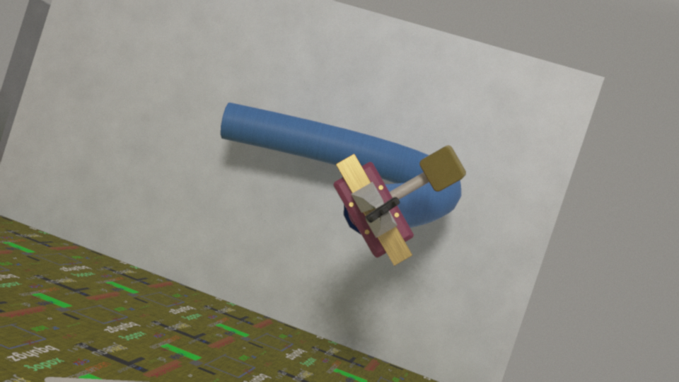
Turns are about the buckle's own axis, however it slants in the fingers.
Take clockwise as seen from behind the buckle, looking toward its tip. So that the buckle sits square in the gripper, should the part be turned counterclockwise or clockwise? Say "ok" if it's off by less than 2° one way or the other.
Counterclockwise
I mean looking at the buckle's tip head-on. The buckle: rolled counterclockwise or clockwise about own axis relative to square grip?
Counterclockwise
